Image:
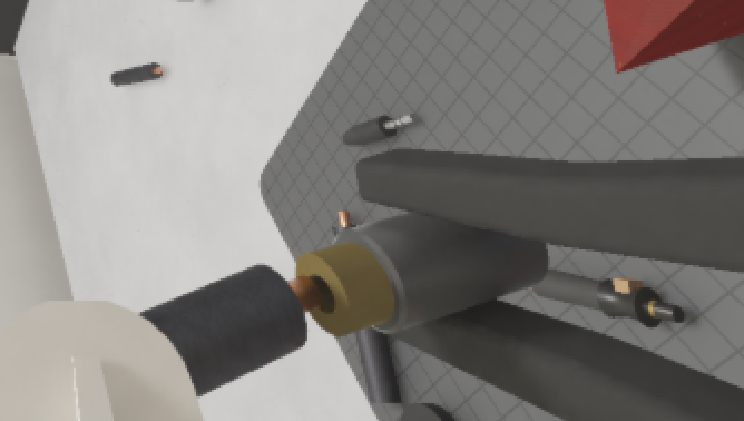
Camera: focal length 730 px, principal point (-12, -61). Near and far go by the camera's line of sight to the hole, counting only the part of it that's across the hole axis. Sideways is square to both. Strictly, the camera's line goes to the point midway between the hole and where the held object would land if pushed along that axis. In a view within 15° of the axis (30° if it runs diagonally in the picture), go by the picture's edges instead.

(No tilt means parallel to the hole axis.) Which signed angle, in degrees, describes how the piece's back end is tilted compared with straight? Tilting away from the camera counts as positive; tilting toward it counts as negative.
-3°
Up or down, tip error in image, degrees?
Up 5°
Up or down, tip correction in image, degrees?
Down 5°
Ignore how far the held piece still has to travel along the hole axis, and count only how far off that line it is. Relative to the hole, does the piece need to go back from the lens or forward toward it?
Forward toward the lens, 1.8 mm.
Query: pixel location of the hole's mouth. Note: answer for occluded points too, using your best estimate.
(321, 294)
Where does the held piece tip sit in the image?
(310, 290)
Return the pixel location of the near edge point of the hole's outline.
(330, 291)
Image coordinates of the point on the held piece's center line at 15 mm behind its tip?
(227, 327)
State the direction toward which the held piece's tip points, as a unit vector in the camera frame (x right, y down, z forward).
[0.92, -0.16, 0.36]
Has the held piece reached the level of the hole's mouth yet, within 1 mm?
yes
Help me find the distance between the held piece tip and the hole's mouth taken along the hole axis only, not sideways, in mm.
0.4
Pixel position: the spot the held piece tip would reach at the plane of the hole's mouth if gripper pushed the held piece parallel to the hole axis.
(312, 290)
